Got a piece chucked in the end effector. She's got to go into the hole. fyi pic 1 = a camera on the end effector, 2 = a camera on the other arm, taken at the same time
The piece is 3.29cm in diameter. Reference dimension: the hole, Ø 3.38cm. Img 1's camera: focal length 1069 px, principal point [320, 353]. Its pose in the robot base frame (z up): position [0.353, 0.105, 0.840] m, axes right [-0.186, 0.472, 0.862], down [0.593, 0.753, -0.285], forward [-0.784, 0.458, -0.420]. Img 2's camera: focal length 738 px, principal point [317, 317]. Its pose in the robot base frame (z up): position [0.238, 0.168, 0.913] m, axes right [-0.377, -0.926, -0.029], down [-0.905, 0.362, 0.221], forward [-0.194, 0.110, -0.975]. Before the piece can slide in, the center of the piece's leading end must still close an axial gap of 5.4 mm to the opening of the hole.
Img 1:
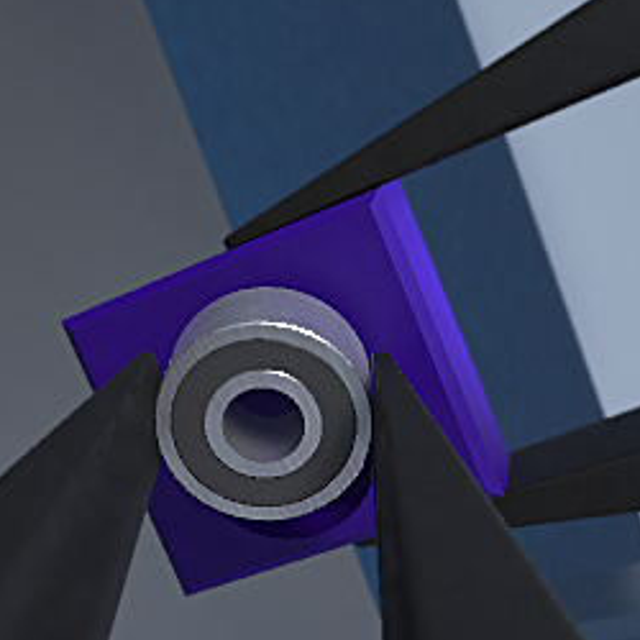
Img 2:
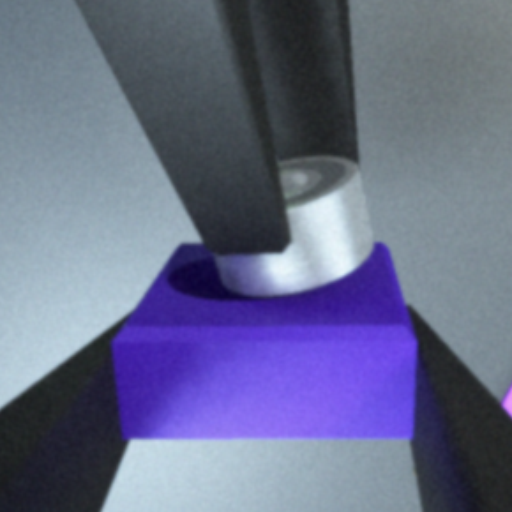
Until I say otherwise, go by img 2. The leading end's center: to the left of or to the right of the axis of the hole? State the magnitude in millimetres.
11.3 mm right
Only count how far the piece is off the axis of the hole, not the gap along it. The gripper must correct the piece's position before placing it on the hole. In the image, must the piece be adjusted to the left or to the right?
To the left
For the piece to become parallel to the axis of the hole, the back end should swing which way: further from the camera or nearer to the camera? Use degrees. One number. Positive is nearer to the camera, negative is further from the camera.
-6
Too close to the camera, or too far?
Too close.
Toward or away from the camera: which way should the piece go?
Away from the camera
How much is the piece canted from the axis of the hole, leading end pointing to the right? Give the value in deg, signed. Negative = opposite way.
13
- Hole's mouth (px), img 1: [279, 446]
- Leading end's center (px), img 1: [269, 382]
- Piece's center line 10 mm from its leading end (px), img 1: [266, 408]
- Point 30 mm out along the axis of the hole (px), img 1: [227, 510]
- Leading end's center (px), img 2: [297, 257]
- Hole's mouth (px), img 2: [244, 275]
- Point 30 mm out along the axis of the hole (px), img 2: [238, 135]
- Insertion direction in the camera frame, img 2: [0.01, 0.93, 0.36]
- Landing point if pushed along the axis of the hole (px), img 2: [297, 281]
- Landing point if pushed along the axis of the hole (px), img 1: [278, 374]
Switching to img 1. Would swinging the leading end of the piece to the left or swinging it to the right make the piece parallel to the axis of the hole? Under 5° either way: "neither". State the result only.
Right
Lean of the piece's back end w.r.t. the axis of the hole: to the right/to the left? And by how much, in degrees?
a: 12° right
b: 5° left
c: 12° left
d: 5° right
a
